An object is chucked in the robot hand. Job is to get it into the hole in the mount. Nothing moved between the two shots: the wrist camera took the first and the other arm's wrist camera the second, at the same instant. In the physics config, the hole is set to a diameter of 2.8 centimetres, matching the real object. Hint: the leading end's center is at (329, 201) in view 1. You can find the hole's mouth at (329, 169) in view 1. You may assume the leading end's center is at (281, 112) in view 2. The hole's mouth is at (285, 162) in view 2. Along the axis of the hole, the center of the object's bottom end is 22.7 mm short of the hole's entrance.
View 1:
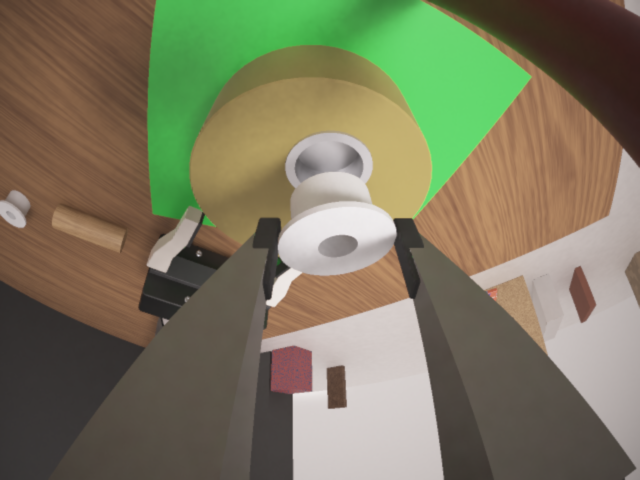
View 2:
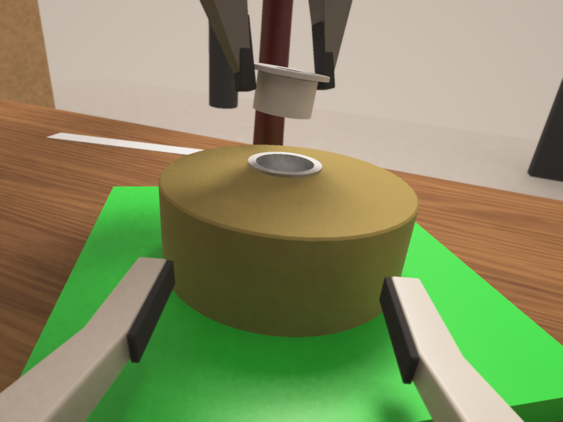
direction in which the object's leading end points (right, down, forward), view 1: [-0.11, -0.82, 0.57]
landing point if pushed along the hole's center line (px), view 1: (327, 159)

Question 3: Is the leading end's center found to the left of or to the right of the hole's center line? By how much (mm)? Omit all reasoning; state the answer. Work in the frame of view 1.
0.6 mm left

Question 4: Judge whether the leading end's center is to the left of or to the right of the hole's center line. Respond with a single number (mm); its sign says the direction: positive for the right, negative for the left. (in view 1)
-0.6
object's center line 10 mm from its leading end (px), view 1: (334, 224)

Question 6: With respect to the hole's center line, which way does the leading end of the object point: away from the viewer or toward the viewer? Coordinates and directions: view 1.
toward
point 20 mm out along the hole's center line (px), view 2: (288, 120)
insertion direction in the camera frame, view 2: [-0.08, 0.91, 0.41]

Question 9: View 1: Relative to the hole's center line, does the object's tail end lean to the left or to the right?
right

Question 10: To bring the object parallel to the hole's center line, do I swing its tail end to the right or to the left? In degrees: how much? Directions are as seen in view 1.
5° left

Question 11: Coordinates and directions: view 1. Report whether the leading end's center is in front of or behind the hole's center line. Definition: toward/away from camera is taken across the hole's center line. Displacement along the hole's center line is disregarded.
in front

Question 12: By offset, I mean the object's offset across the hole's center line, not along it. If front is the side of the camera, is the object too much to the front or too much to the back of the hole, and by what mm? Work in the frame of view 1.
Too much to the front, 4.9 mm.
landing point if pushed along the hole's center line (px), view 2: (278, 159)
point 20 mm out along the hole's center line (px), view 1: (331, 205)
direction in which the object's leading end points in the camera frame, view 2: [-0.17, 0.91, 0.39]
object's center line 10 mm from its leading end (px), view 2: (285, 89)
